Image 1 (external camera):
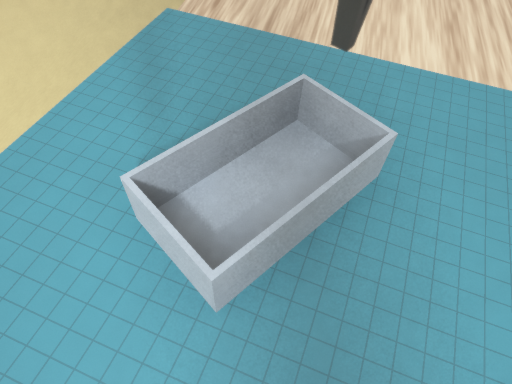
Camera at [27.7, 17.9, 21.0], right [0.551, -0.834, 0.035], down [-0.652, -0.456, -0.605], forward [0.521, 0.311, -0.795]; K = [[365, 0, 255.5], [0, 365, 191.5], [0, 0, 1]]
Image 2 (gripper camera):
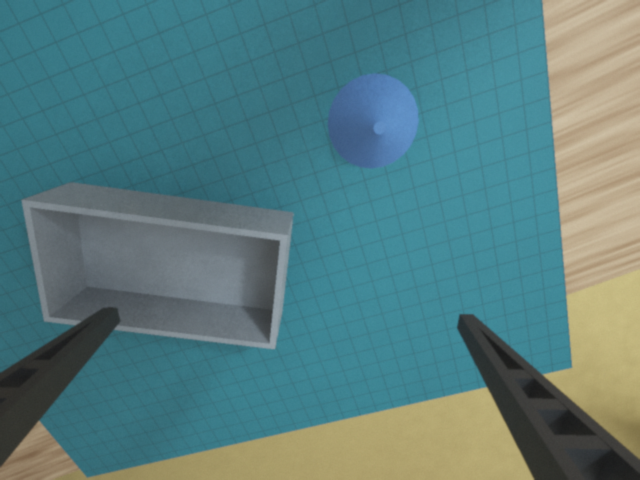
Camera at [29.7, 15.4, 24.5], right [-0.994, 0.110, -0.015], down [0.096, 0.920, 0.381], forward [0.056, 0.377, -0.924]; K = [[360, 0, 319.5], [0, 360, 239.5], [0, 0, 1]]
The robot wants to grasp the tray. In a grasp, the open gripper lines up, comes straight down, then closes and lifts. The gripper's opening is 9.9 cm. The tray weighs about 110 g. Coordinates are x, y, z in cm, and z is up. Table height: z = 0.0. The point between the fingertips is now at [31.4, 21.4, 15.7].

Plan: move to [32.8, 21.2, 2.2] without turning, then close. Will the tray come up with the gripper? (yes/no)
no

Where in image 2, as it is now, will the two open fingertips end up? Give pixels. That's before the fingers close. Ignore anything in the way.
[210, 192] and [365, 195]

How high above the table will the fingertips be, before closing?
2.2 cm

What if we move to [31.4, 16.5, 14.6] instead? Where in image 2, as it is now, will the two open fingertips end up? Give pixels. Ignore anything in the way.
[82, 140] and [450, 145]

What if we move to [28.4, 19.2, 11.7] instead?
[236, 196] and [507, 200]

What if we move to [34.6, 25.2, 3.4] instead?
[191, 260] and [343, 263]

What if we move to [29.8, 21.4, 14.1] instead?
[191, 282] and [490, 287]

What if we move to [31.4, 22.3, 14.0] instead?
[156, 308] and [442, 313]

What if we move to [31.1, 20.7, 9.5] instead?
[195, 222] and [418, 225]

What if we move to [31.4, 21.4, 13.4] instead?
[153, 276] and [435, 281]

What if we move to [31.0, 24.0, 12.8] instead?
[190, 326] and [441, 331]
